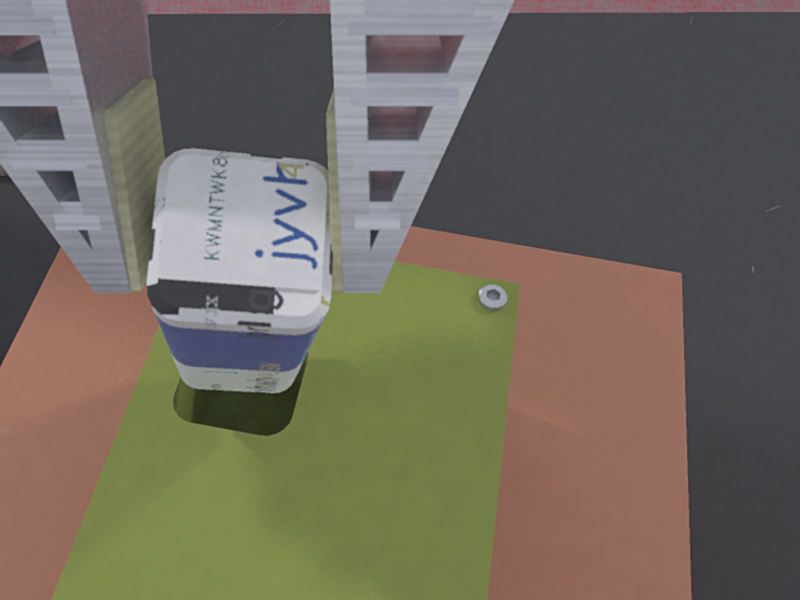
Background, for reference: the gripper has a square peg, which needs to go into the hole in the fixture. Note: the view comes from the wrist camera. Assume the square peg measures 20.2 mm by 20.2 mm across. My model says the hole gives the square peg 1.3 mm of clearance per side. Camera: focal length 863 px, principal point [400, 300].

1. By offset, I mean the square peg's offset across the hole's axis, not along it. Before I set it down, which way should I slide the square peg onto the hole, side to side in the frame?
Left
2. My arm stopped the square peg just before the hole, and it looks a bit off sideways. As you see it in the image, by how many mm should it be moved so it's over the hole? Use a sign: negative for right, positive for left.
+1 mm
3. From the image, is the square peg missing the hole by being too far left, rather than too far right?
No
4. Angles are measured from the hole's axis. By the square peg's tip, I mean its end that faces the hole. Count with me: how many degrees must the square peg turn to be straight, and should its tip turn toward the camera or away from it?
22 degrees, toward the camera.
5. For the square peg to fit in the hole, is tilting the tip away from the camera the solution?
No
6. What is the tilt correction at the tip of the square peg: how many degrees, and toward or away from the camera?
22° toward the camera
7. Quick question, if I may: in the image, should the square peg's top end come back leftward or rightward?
It should come back 2° leftward.
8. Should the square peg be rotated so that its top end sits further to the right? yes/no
no
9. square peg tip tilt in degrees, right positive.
-2
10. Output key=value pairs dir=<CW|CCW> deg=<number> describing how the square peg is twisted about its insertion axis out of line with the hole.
dir=CCW deg=10
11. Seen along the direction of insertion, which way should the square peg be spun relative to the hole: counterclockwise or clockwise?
It should be spun clockwise.
